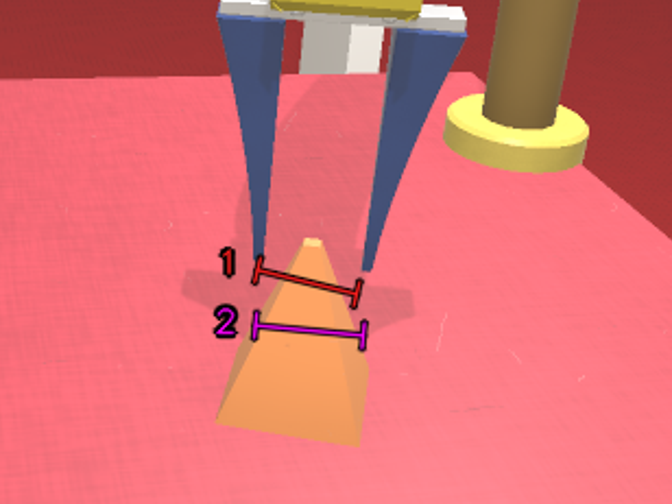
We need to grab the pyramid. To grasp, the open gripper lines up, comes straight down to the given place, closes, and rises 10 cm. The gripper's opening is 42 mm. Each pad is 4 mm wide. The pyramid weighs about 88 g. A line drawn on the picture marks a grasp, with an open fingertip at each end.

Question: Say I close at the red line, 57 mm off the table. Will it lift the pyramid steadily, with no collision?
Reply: Yes
